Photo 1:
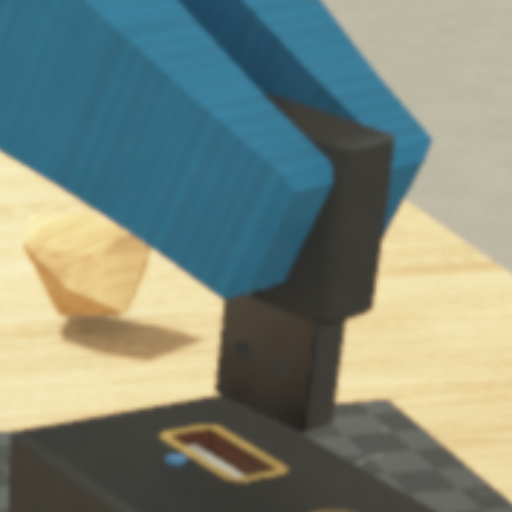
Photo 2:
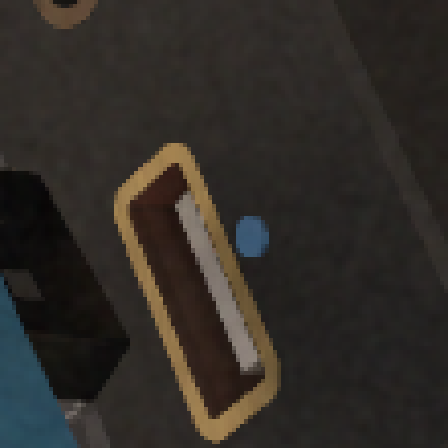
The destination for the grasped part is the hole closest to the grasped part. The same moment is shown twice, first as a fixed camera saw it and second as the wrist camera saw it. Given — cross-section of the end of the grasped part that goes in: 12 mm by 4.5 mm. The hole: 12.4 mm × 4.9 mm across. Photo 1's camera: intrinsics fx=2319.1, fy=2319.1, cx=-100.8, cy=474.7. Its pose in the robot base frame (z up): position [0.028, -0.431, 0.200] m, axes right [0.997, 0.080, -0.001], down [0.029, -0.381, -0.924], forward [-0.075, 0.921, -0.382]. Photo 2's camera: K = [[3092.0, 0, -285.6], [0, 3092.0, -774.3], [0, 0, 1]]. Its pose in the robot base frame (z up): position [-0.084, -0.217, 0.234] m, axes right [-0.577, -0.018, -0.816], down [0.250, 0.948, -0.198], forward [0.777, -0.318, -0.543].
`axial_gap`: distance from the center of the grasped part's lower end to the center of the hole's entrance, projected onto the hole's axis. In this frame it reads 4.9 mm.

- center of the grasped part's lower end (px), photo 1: [272, 407]
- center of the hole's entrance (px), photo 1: [222, 452]
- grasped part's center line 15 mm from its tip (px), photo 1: [289, 264]
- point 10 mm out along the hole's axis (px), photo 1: [228, 357]
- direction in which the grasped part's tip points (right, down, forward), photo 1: [-0.04, 0.90, 0.44]
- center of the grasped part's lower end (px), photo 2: [66, 285]
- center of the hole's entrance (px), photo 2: [194, 288]
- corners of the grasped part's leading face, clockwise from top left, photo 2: [40, 170], [136, 343], [94, 405], [1, 230]
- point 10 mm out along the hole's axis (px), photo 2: [51, 286]
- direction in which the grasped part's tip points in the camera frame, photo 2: [0.84, 0.24, 0.49]
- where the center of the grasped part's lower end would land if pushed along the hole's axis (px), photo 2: [135, 286]
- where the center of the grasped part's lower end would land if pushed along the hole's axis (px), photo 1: [269, 454]
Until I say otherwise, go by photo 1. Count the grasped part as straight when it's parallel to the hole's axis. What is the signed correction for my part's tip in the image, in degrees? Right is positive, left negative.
3°
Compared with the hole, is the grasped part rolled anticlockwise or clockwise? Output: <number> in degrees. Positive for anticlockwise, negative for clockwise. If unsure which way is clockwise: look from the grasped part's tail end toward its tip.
+14
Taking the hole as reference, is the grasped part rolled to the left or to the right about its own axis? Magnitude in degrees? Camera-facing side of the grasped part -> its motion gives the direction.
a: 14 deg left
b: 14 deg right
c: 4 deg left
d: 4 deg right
b
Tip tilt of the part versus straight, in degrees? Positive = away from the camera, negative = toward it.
+3°
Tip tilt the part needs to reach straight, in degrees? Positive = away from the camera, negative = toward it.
-3°
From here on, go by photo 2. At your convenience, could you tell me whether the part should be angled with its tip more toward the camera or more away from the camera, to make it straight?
Away
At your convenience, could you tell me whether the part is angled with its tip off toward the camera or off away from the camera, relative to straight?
Toward
